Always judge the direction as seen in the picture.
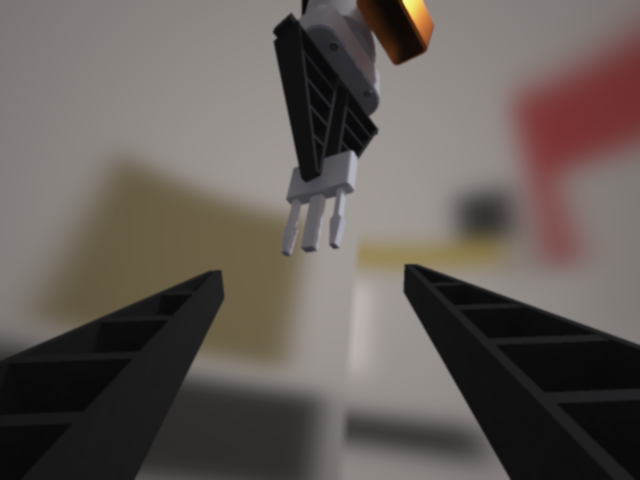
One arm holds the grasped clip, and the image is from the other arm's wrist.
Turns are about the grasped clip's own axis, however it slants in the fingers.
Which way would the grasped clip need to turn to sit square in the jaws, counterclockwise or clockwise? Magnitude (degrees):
9 degrees counterclockwise
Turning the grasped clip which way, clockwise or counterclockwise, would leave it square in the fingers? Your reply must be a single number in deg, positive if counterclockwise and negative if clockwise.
9
